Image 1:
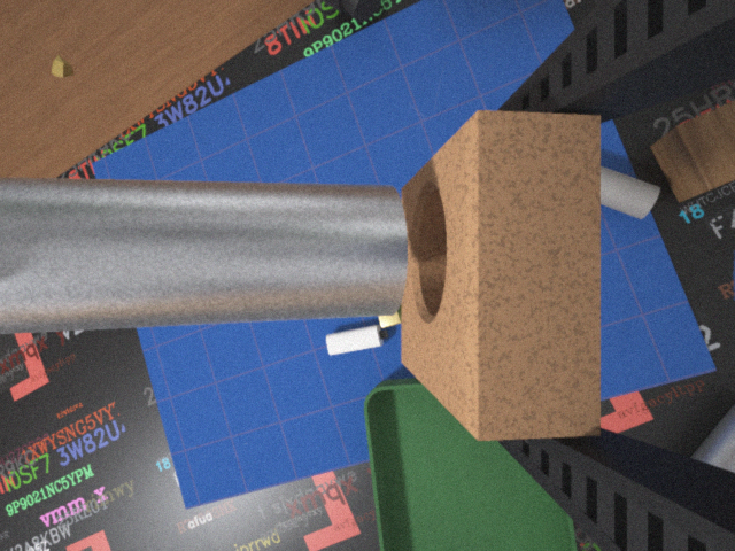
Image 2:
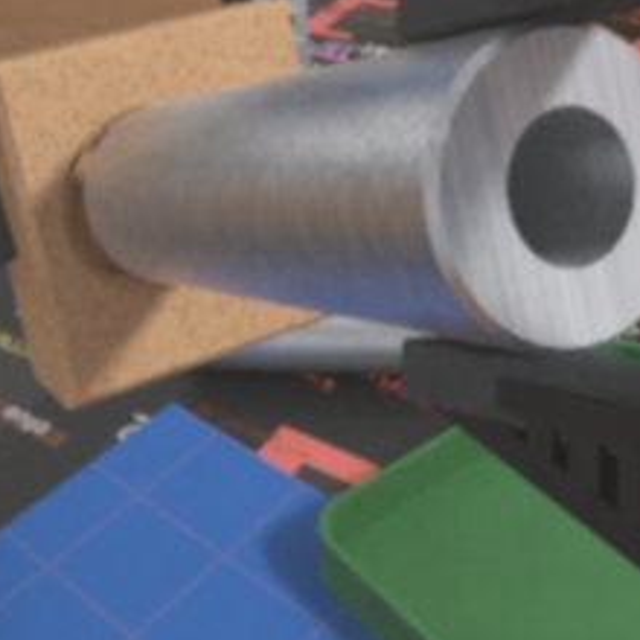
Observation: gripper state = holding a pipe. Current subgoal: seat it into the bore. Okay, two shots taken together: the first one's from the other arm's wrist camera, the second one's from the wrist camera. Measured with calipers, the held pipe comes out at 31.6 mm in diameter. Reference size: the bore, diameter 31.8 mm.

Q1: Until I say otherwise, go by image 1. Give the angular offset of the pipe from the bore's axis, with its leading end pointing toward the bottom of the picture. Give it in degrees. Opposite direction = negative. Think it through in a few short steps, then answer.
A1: Leading end at (387, 250)
50 mm back along its center line: (167, 254)
If it were straight, that would be at (173, 249)
The difference has a component of 4.6 px toward the bottom of the picture
At about 4.46 px/mm, that's 4.6 / 4.46 = 1.0 mm
Its rear end leans asin(1.0 / 50) = 1° that way, so its leading end points toward the top of the picture
So: -1
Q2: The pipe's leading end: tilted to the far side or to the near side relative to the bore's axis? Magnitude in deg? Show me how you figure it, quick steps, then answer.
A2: If it were straight, the pipe would be seen about 81° from end-on
It's seen about 75° from end-on
Its rear end leans 81 - 75 = 6° to the near side, so its leading end points to the far side
So: 6° to the far side
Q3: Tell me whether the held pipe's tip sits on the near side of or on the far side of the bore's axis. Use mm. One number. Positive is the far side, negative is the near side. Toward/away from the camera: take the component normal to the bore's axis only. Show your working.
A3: Image 1: leading end at (387, 250), bore at (426, 253)
Image 2: leading end at (170, 192), bore at (154, 200)
Let g be the gap along the axis, d the offset away from image 1's camera, and s the offset downward in image 1
s ≈ -0.5 mm
In image 1 it looks 9.2 mm out along the axis: 0.97 g + 0.25 d = 9.2
In image 2 it looks -2.1 mm across the axis (down is positive): 0.89 d - 0.46 s = -2.1
Solving: g = 10.2 mm, d = -2.6 mm
So: -2.6
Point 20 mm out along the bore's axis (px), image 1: (347, 252)
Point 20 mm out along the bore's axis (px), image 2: (197, 213)
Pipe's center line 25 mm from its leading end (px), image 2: (230, 191)
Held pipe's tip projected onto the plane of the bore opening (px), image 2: (149, 187)
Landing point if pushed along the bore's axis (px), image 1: (428, 251)
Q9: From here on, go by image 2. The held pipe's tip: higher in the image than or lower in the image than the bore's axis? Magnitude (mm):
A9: 2.2 mm higher
